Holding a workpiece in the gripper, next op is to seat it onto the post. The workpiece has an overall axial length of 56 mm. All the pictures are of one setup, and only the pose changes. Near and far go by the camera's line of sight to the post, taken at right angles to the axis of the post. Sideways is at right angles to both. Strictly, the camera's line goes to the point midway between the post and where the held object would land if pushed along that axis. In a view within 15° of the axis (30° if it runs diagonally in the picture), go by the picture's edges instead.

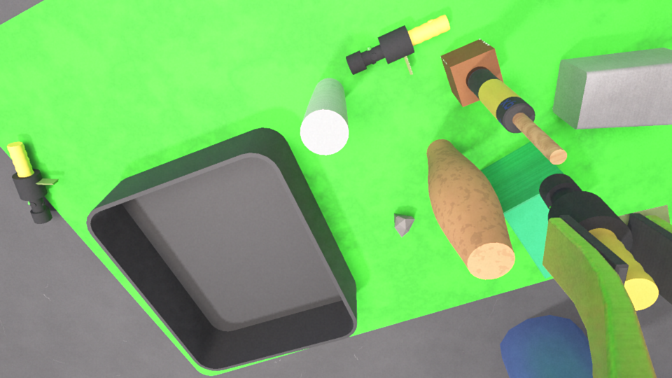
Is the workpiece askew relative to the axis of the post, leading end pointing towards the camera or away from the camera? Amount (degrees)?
away, 10.7°
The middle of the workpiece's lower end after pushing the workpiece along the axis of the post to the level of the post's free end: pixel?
(552, 183)
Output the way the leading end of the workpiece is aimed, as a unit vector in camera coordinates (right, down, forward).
[0.18, -0.39, 0.90]

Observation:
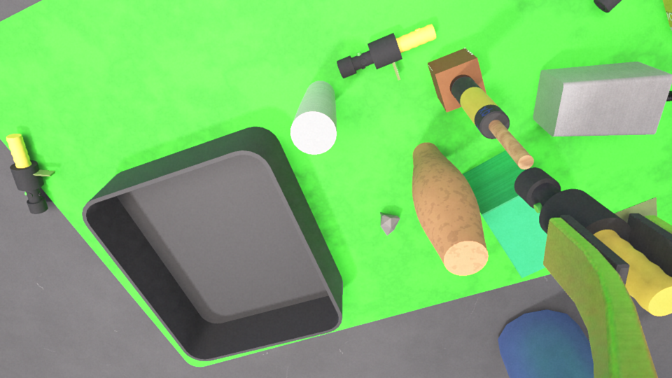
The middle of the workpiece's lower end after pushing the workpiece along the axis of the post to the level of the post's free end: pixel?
(516, 165)
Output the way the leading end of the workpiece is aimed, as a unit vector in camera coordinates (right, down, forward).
[-0.10, -0.45, 0.89]
